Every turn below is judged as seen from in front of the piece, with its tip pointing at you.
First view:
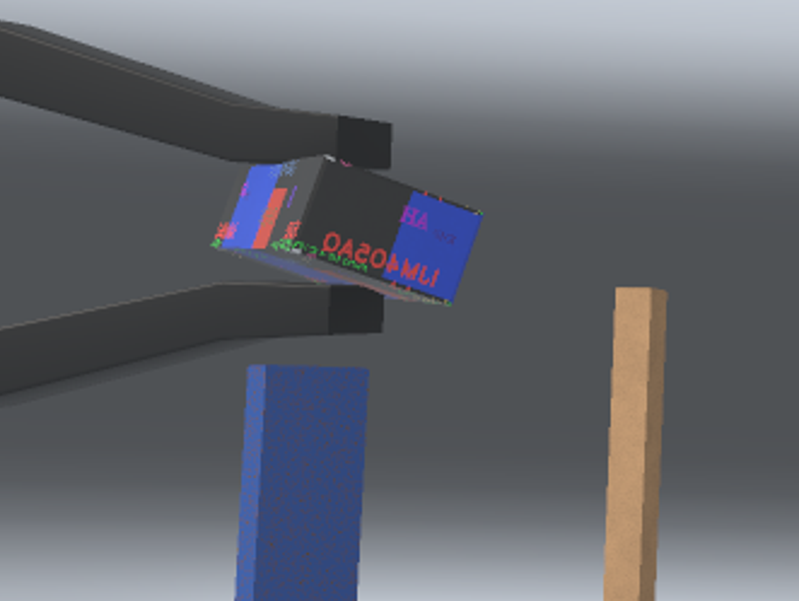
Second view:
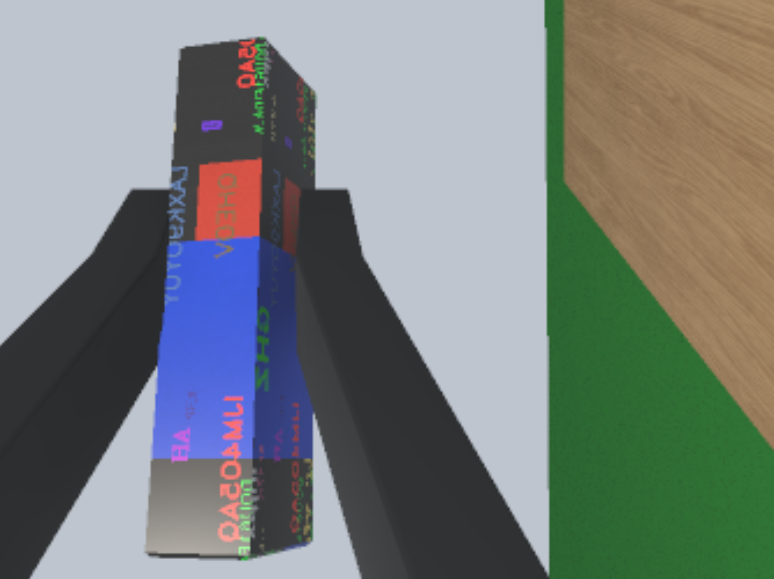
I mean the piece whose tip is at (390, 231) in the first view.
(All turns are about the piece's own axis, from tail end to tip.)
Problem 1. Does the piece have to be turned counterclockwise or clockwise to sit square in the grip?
Counterclockwise
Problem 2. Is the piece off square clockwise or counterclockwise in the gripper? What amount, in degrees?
Clockwise, 17 degrees
